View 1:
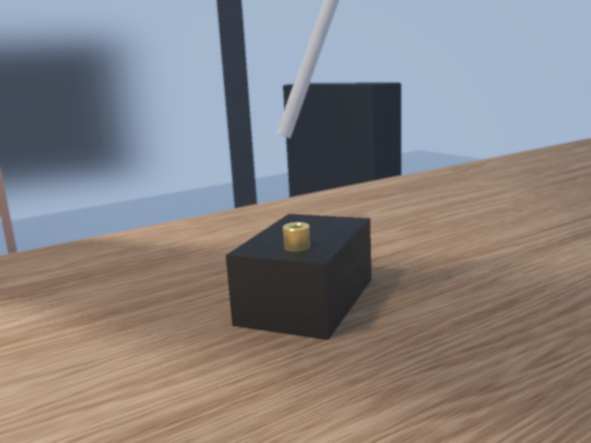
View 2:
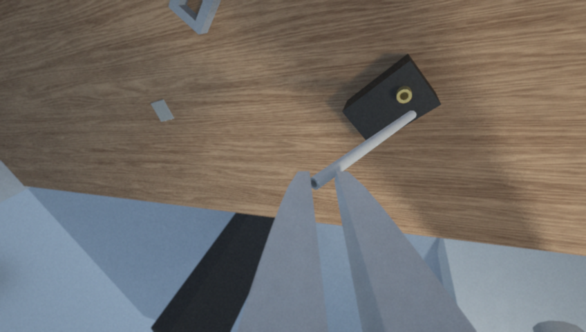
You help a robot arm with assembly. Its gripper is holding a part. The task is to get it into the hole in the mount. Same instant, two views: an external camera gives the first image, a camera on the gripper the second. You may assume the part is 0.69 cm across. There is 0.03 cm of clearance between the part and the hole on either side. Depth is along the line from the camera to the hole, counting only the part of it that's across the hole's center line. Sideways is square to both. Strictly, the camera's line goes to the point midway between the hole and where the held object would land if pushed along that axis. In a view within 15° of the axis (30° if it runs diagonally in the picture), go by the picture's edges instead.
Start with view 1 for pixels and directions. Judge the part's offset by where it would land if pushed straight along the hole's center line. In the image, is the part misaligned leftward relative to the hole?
Yes

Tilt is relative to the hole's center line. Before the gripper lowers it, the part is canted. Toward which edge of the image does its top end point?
Right

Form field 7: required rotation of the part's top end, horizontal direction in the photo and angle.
Left, 23°

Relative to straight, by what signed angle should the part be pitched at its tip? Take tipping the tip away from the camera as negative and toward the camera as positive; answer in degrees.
-9°

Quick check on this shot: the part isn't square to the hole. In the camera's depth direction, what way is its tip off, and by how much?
Toward the camera, 9°

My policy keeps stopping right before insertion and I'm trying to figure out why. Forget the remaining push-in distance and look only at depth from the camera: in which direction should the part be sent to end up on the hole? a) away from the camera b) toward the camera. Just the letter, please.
a

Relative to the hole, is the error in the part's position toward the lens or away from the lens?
Toward the lens
